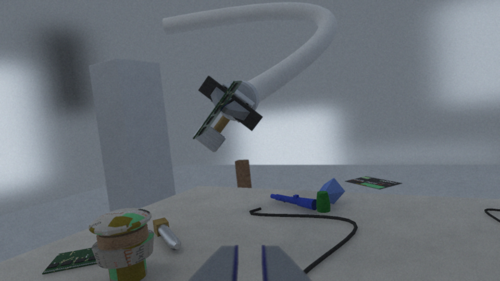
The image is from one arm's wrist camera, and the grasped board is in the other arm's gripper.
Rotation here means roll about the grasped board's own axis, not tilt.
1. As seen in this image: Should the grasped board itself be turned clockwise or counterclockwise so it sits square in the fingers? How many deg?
0 degrees
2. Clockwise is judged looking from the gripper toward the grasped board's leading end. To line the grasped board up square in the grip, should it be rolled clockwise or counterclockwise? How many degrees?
0 degrees
